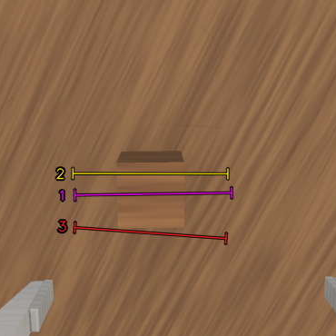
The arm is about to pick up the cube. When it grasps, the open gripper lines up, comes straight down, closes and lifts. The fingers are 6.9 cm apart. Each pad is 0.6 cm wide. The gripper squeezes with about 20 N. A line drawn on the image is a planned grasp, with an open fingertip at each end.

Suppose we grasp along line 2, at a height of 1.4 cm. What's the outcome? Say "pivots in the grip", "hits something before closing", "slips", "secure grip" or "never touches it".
secure grip
